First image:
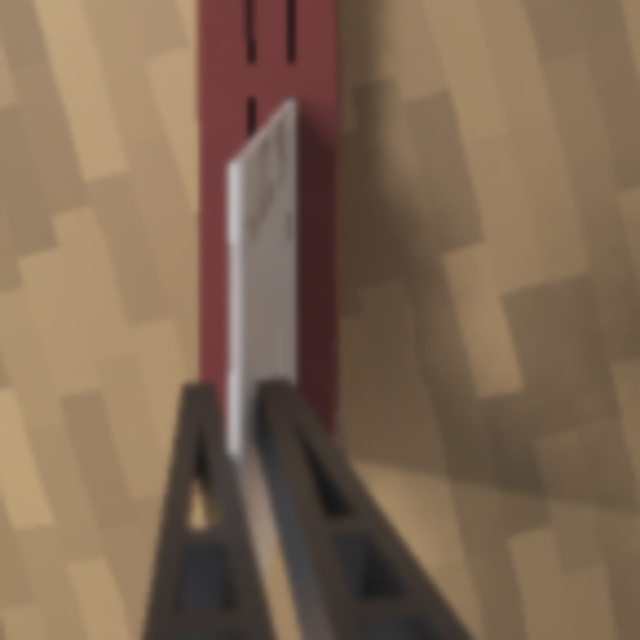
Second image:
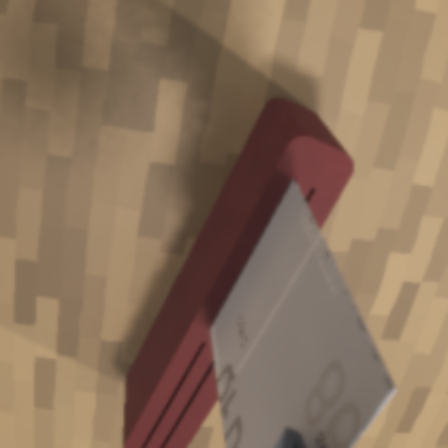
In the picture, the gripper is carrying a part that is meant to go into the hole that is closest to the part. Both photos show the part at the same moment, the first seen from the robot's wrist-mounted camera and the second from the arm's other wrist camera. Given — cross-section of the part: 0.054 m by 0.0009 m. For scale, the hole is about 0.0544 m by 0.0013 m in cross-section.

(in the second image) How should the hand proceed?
It's lined up and straight, so guide it straight in.
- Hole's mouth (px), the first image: (292, 274)
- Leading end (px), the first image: (293, 275)
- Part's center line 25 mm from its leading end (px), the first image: (282, 312)
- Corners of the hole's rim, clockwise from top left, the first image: (287, 102), (296, 102), (294, 437), (286, 437)
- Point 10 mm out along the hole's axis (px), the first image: (288, 288)
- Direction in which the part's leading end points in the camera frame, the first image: [0.23, -0.08, 0.97]
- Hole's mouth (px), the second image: (250, 260)
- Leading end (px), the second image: (250, 259)
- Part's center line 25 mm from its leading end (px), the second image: (263, 308)
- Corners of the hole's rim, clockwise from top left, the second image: (291, 182), (295, 184), (214, 328), (210, 327)
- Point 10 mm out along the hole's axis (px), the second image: (255, 278)
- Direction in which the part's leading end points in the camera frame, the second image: [-0.09, -0.38, 0.92]
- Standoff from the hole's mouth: 0.2 mm
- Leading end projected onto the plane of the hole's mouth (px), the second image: (250, 259)
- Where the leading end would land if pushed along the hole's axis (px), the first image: (293, 275)
